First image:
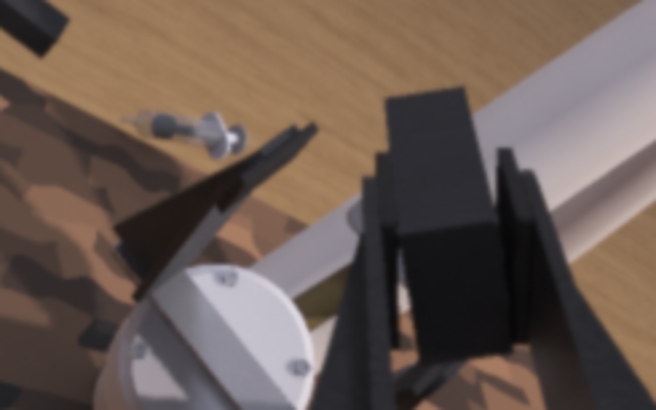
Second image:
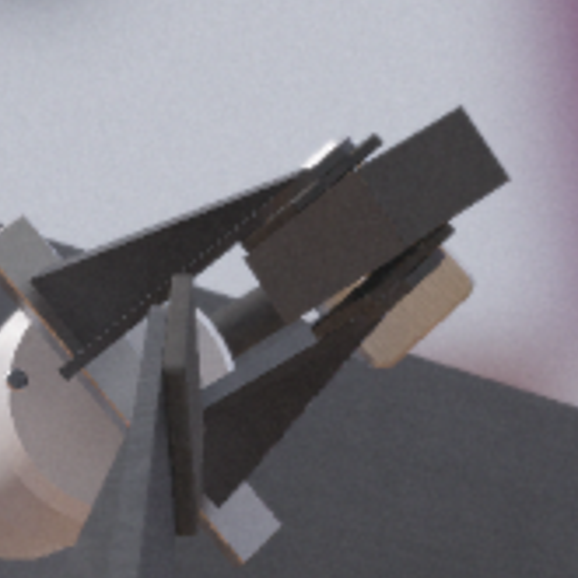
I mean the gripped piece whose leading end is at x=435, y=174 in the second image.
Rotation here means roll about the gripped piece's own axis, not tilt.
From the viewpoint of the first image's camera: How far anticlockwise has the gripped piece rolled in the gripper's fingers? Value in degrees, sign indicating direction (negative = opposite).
+7
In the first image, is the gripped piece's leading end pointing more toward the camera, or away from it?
Away
